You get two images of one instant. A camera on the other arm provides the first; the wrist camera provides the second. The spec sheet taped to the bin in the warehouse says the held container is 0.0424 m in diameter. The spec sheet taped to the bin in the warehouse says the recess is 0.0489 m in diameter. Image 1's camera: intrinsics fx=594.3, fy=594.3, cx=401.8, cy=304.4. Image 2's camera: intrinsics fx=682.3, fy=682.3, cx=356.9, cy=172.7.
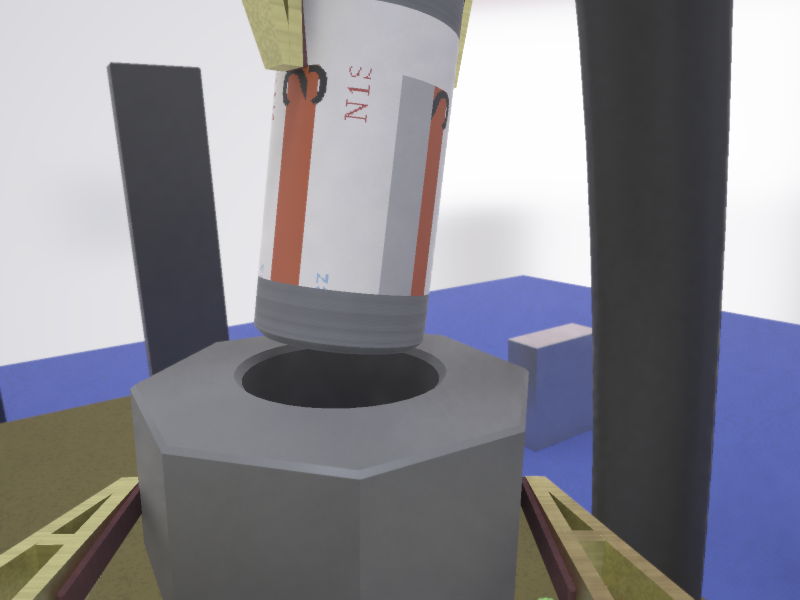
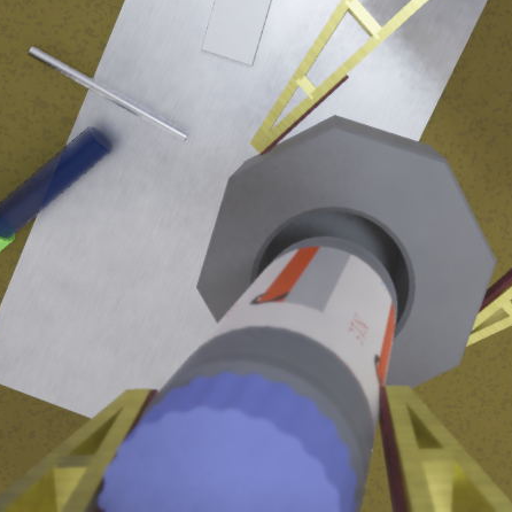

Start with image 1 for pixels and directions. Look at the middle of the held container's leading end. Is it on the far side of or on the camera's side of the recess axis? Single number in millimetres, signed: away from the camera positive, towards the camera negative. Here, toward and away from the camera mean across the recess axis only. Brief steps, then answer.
Image 1: leading end at [339, 337], recess at [342, 367]
Image 2: leading end at [328, 302], recess at [332, 287]
Let g be the gap along the axis, d the offset away from image 1's camera, and s the offset to the right in image 1
s ≈ -0.6 mm
In image 1 it looks 7.6 mm out along the axis: 0.95 g + 0.32 d = 7.6
In image 2 it looks -1.2 mm across the axis (right is positive): -0.67 d - 0.74 s = -1.2
Solving: g = 7.2 mm, d = 2.5 mm
So: +2.5
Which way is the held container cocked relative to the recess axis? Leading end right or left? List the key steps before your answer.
Leading end at [339, 337]
50 mm back along its center line: [360, 135]
If it were straight, that would be at [337, 131]
The difference has a component of 23.2 px right
At about 4.21 px/mm, that's 23.2 / 4.21 = 5.5 mm
Its back end leans asin(5.5 / 50) = 6° that way, so its leading end points left
So: left
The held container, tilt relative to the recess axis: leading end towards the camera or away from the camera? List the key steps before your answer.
If it were straight, the held container would be seen about 74° from end-on
It's seen about 80° from end-on
Its back end leans 80 - 74 = 6° away from the camera, so its leading end points towards the camera
So: towards
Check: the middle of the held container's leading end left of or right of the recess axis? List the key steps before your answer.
Leading end at [339, 337], recess at [342, 367]
Gap along the axis ≈ 7.2 mm
Pushed straight in, it lands at [339, 364]
Its miss has a component of 2.5 px left
Scale that way ≈ 3.98 px/mm
Offset = 2.5 / 3.98 = 0.6 mm
So: left
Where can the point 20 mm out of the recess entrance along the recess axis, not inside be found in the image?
[341, 289]
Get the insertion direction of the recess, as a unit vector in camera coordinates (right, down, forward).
[-0.01, 0.98, 0.22]
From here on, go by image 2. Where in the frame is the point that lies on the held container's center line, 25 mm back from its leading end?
[313, 333]
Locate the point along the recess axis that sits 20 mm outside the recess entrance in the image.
[332, 310]
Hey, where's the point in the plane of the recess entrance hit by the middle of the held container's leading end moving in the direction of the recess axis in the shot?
[329, 294]
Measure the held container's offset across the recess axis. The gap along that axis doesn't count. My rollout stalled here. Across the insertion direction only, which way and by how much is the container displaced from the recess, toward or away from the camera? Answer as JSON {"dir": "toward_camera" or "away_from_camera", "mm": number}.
{"dir": "away_from_camera", "mm": 2.2}
